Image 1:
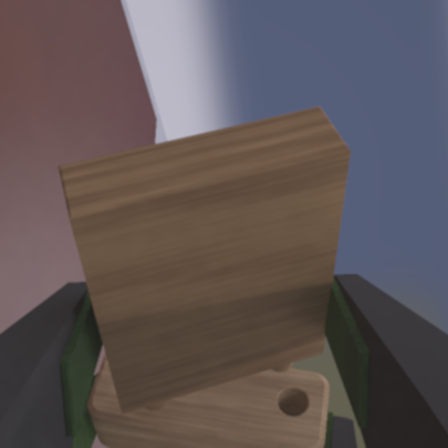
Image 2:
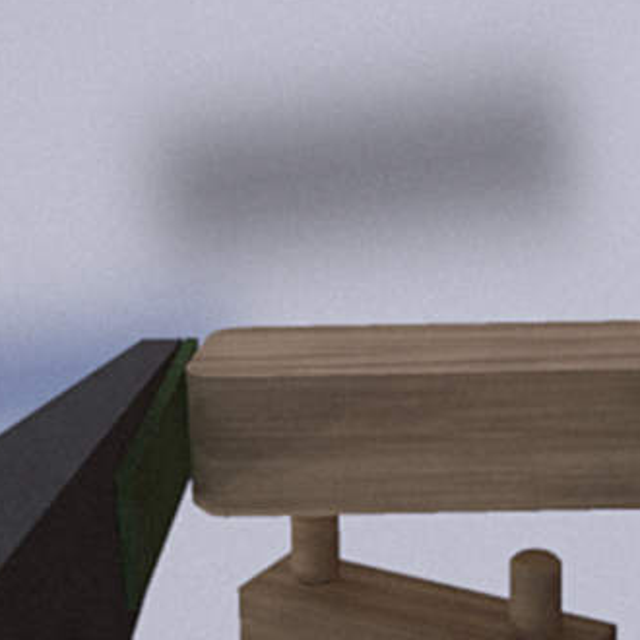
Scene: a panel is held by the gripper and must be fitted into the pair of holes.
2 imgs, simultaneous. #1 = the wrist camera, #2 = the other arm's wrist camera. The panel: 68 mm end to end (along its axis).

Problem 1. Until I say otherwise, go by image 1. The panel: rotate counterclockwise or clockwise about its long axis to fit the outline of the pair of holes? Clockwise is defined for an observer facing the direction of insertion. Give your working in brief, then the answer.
Across its tip, its midline runs from [142, 403] to [291, 358]
Matched to the pair of holes, that would run from [143, 368] to [296, 393]
So it's rolled about 29° counterclockwise
Final answer: clockwise
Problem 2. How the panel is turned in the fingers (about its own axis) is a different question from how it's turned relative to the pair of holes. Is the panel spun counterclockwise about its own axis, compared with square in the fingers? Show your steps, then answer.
Across its tip, its midline runs from [142, 403] to [291, 358]
Square in the fingers, that would run from [140, 383] to [296, 377]
So it's rolled about 16° counterclockwise
Final answer: yes
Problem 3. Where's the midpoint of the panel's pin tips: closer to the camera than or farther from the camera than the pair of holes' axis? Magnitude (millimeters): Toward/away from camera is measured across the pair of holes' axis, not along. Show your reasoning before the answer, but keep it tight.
Image 1: tip at [218, 380], pair of holes at [229, 390]
Image 2: tip at [419, 532], pair of holes at [400, 478]
Let g be the gap along the axis, d the offset away from image 1's camera, and s the offset to the right in image 1
s ≈ -2.4 mm
In image 1 it looks 2.3 mm out along the axis: 0.48 g + 0.88 d + 0.01 s = 2.3
In image 2 it looks 6.2 mm out along the axis: 0.93 g - 0.36 d - 0.1 s = 6.2
Solving: g = 6.1 mm, d = -0.7 mm
Final answer: 0.7 mm closer
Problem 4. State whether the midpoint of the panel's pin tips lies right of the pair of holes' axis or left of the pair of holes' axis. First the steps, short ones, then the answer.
Tip at [218, 380], pair of holes at [229, 390]
Gap along the axis ≈ 6.1 mm
Pushed straight in, it lands at [219, 394]
Its miss has a component of 10.5 px left
Scale that way ≈ 4.34 px/mm
Offset = 10.5 / 4.34 = 2.4 mm
Final answer: left
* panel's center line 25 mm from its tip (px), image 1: [214, 315]
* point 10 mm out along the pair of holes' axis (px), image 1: [228, 367]
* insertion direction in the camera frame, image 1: [0.04, 0.71, 0.70]
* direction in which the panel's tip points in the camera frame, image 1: [0.04, 0.71, 0.70]
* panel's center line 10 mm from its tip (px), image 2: [421, 613]
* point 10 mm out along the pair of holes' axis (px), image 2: [401, 559]
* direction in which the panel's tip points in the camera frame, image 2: [-0.01, -0.99, -0.13]
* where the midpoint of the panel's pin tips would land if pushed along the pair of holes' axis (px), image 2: [418, 482]
